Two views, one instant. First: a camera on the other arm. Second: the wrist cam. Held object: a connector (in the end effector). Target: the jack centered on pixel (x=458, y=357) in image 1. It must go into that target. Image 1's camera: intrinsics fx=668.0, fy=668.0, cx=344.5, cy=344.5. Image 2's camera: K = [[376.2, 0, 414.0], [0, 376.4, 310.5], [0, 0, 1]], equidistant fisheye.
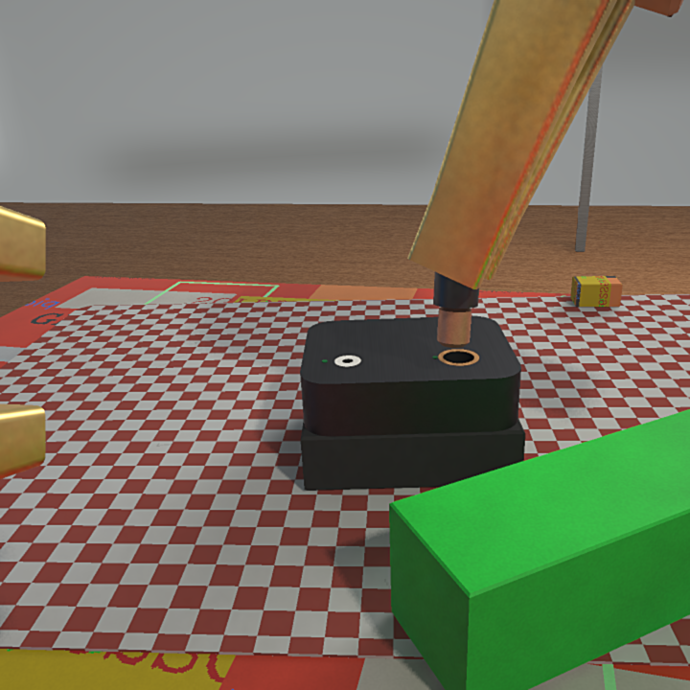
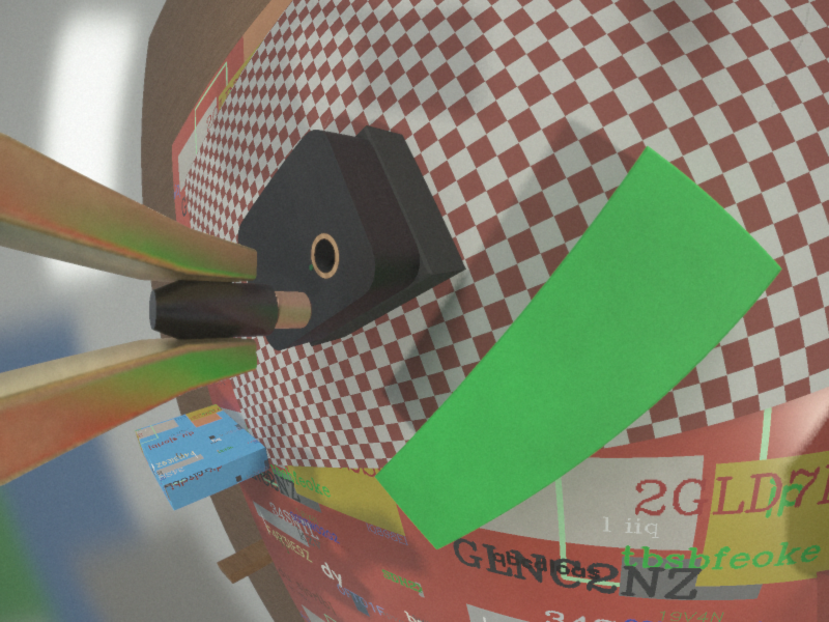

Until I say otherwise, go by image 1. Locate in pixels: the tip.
[452, 345]
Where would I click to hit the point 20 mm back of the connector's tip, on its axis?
[456, 286]
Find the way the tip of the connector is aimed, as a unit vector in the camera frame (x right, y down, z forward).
[-0.02, 0.97, 0.24]
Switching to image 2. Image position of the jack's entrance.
[324, 255]
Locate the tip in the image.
[304, 310]
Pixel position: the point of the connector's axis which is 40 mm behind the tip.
[178, 309]
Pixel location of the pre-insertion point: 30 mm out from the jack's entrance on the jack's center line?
[241, 264]
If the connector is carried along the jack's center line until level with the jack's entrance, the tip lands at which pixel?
[333, 304]
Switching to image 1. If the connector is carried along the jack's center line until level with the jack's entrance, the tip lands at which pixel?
[452, 375]
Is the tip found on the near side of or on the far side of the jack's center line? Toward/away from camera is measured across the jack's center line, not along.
Near side
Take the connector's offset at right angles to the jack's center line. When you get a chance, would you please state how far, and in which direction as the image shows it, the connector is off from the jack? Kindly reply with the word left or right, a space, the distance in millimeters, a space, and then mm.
left 2.1 mm
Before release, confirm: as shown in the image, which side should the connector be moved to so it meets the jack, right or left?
Right
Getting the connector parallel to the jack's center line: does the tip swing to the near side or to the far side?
Far side
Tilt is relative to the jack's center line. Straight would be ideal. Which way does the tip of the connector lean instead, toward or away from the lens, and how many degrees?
Toward the lens, 10°
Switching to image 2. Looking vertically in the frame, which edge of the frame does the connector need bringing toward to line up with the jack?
The top edge
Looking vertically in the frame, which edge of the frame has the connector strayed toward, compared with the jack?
The bottom edge
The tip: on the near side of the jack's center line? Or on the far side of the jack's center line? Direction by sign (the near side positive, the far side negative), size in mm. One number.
1.1
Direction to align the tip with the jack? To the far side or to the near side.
Far side
